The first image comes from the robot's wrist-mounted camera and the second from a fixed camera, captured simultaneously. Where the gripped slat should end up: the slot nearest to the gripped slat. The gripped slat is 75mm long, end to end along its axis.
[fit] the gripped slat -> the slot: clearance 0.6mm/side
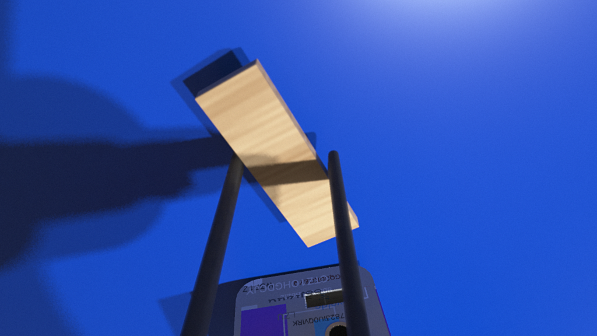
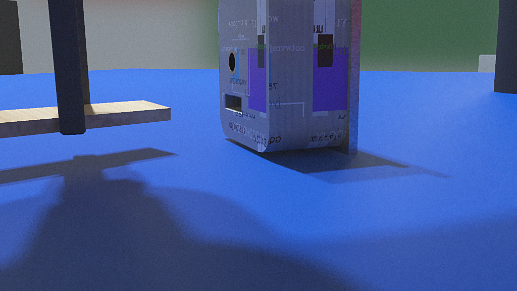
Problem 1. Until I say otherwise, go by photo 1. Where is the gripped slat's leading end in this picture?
(332, 232)
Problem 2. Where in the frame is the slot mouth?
(332, 296)
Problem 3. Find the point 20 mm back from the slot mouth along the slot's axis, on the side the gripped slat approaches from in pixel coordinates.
(328, 264)
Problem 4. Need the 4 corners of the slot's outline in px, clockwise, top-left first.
(305, 295), (357, 286), (360, 298), (306, 307)
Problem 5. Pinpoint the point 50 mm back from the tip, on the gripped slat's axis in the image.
(267, 139)
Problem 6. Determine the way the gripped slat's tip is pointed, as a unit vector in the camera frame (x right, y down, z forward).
[0.49, 0.72, 0.50]
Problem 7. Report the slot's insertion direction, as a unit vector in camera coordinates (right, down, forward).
[0.14, 0.84, 0.53]
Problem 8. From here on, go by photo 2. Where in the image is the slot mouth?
(232, 102)
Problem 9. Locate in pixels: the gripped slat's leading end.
(156, 109)
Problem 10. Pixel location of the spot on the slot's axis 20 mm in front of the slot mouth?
(191, 104)
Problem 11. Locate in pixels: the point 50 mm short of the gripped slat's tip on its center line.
(47, 119)
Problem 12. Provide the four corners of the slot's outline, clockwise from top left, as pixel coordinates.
(224, 93), (241, 97), (241, 112), (224, 107)
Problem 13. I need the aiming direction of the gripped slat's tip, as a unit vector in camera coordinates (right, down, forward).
[0.73, -0.12, 0.68]
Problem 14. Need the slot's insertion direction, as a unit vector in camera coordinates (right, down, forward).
[0.93, -0.07, 0.37]
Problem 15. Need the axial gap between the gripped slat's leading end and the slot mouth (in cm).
3.54 cm
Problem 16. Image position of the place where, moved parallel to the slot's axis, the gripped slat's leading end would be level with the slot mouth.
(230, 106)
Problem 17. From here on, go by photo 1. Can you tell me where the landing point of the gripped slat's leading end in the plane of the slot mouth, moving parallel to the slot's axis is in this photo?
(339, 292)
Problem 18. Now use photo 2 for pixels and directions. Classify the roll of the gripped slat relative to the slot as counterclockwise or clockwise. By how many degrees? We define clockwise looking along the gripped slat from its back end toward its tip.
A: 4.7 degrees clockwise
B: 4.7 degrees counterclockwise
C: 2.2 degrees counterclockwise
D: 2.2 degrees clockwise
A
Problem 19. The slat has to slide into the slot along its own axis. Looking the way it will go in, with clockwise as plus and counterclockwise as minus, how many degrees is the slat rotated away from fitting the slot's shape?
+4.7°
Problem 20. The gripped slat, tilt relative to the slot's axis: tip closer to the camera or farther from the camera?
Farther
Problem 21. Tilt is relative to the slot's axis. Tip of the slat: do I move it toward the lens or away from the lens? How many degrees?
Toward the lens, 21.3°
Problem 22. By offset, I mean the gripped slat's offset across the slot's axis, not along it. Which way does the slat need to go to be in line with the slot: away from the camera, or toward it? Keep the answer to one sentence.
It needs to go toward the camera.
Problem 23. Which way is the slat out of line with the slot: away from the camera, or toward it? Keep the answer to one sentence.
It is out of line away from the camera.
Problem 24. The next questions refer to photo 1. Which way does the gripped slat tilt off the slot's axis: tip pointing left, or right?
Right
